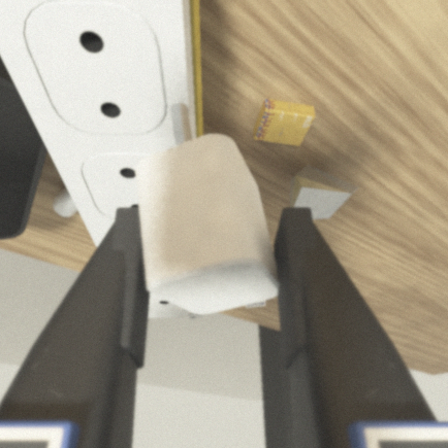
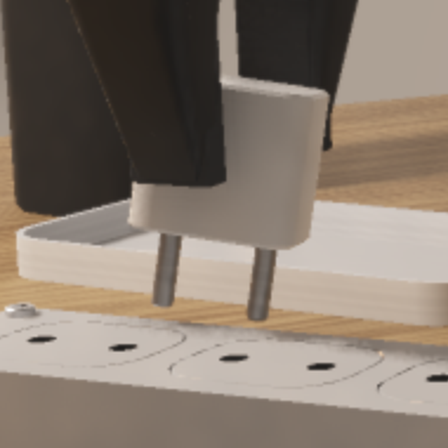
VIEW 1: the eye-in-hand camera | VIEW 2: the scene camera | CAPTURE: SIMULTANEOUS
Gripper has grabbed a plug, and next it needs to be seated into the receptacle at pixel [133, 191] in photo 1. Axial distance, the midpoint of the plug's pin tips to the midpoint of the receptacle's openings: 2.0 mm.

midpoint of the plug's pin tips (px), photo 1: (192, 129)
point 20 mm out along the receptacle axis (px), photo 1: (126, 242)
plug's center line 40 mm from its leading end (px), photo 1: (216, 266)
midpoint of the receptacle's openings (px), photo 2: (277, 362)
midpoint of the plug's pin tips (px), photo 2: (209, 313)
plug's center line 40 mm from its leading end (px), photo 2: (236, 114)
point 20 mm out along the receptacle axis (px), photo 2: (272, 257)
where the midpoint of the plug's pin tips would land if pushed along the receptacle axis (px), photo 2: (209, 322)
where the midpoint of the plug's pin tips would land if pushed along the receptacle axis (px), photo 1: (193, 124)

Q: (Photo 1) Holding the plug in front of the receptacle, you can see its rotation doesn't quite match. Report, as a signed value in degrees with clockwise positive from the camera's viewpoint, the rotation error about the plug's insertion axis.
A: -20 degrees

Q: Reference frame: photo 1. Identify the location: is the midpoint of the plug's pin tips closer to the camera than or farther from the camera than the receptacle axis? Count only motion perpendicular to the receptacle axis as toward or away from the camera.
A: closer

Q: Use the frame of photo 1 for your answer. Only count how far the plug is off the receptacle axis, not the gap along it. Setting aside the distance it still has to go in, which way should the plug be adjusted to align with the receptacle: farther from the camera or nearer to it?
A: Farther

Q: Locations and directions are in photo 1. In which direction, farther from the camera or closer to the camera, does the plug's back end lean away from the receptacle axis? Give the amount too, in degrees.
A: farther, 5 degrees

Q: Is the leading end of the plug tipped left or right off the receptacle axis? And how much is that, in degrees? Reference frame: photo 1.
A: left, 10 degrees

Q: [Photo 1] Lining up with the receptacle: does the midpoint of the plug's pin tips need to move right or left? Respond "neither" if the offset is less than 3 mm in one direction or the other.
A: left

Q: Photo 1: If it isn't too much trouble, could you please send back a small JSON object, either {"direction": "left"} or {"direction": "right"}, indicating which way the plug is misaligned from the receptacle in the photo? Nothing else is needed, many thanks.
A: {"direction": "right"}

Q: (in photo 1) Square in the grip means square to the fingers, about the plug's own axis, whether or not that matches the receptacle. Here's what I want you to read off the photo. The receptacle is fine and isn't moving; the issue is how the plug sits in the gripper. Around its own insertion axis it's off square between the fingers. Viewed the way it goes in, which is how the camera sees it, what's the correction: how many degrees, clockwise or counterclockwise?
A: 20 degrees clockwise

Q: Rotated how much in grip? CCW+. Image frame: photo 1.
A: +20°

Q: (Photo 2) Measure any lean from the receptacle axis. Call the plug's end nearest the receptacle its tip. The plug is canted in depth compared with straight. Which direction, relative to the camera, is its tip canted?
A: Toward the camera

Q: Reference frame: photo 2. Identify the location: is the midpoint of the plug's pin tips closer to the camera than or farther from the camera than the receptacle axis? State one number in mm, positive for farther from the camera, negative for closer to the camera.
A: 35

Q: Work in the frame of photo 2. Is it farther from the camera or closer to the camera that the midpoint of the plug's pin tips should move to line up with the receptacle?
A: closer
